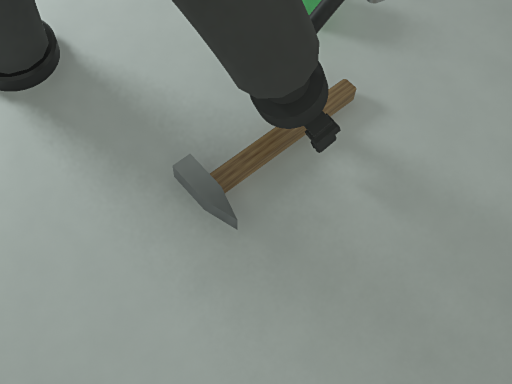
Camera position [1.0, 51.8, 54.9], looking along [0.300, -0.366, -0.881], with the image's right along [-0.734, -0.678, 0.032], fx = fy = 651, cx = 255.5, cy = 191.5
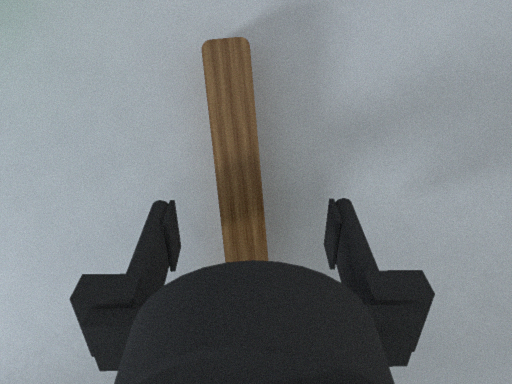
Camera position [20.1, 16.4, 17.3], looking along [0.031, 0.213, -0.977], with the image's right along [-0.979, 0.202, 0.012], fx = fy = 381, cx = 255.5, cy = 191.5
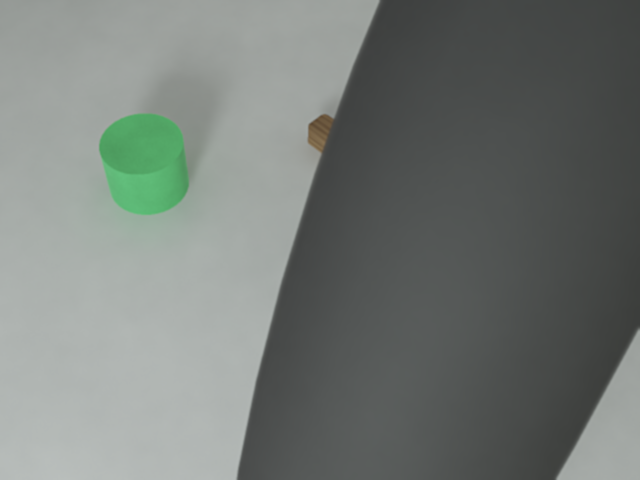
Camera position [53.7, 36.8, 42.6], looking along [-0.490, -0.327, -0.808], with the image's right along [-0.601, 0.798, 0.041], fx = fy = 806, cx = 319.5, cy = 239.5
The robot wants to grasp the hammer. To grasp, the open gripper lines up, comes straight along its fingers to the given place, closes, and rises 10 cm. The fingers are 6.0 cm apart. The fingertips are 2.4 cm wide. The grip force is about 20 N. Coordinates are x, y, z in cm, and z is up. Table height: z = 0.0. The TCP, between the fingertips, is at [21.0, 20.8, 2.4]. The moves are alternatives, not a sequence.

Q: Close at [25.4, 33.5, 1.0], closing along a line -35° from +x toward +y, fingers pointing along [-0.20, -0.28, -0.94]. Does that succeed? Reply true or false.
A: false

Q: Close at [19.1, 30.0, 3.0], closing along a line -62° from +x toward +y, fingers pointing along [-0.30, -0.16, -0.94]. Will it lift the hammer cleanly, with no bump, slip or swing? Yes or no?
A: No

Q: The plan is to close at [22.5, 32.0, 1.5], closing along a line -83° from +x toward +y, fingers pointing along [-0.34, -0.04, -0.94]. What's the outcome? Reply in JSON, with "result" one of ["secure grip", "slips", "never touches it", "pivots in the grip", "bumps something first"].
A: {"result": "bumps something first"}
